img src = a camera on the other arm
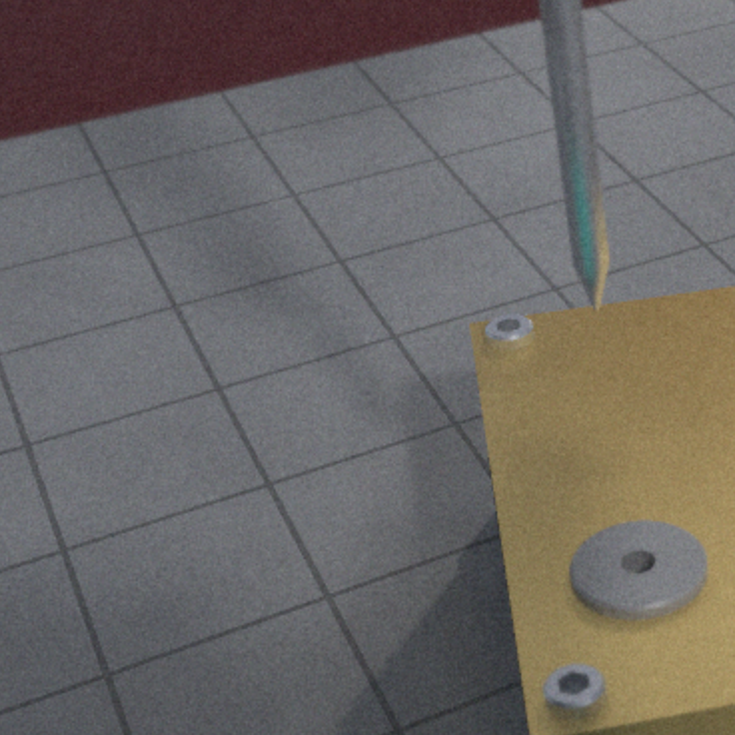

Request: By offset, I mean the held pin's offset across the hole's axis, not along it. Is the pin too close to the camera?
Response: No.
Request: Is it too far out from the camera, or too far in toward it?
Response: Too far out from the camera, 2 mm.
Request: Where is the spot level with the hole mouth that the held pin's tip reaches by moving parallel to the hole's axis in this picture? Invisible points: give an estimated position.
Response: (627, 550)
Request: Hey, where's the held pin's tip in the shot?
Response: (596, 309)
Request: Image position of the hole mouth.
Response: (638, 561)
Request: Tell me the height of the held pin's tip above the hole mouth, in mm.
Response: 33
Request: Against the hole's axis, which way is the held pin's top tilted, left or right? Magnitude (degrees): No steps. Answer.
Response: 1 deg right
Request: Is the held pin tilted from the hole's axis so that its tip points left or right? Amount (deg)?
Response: 1 deg left
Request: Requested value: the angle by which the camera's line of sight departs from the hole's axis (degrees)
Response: 50
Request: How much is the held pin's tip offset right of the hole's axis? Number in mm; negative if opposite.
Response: -1
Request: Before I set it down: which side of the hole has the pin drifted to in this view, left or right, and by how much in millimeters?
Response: Left, 1 millimeter
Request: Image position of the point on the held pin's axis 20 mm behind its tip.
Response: (575, 129)
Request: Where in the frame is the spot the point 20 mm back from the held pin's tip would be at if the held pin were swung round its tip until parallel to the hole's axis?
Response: (573, 129)
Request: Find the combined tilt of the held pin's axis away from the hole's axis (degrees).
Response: 1
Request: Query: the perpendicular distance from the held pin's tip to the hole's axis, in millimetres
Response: 3
